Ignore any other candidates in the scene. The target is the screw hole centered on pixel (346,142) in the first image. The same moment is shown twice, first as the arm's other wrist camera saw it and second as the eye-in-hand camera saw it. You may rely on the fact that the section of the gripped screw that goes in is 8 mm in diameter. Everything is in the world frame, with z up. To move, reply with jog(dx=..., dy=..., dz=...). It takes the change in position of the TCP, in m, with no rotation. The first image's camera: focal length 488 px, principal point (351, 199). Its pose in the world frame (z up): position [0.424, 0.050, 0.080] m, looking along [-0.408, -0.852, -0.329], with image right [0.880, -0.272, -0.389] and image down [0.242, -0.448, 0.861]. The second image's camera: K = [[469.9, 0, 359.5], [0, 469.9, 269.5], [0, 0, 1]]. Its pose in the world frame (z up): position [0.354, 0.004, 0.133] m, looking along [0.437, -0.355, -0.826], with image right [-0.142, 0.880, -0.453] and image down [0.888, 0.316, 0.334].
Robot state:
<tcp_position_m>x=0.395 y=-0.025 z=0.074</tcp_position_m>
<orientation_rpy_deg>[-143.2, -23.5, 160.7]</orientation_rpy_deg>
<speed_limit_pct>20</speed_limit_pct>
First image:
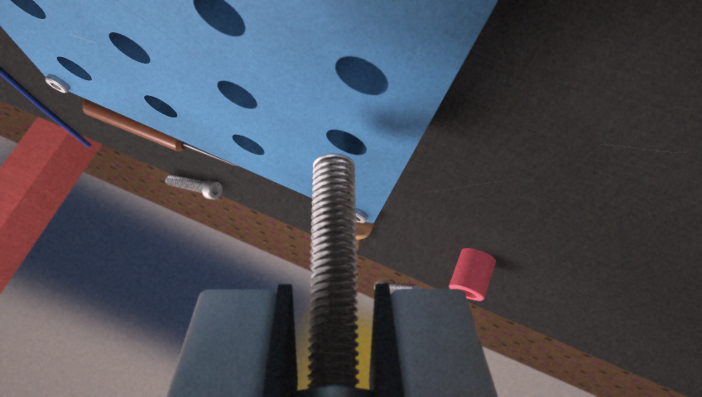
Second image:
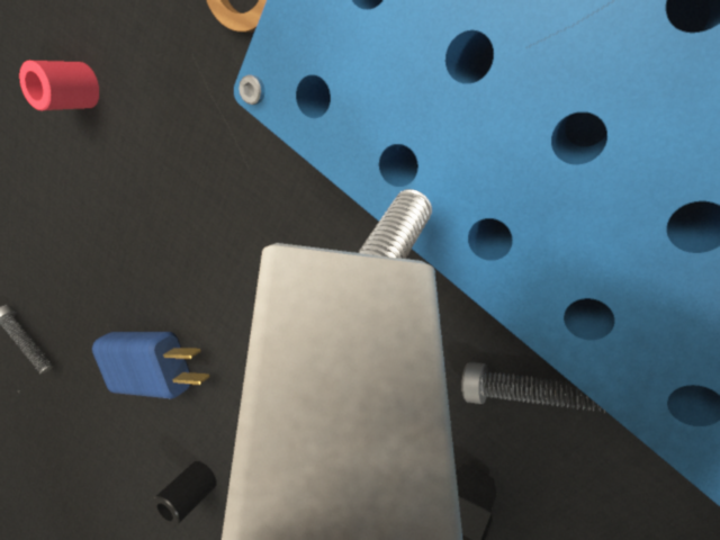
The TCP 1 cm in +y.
jog(dx=0.000, dy=0.010, dz=0.000)
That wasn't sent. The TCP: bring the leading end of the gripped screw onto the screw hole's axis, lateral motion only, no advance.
jog(dx=-0.004, dy=-0.009, dz=0.000)
